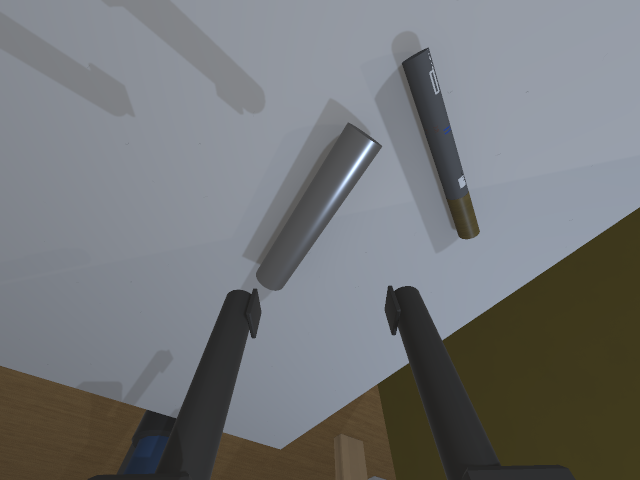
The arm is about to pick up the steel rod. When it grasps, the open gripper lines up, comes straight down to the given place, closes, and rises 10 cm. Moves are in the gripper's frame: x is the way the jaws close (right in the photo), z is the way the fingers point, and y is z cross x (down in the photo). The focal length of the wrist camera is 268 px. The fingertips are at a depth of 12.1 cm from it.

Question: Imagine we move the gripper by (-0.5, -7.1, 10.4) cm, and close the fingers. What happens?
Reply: The fingers miss it, and close on air.

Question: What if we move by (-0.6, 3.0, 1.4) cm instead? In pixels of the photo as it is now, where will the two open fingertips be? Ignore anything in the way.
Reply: (261, 322) and (363, 320)

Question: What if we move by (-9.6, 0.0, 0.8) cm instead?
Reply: (62, 292) and (181, 289)
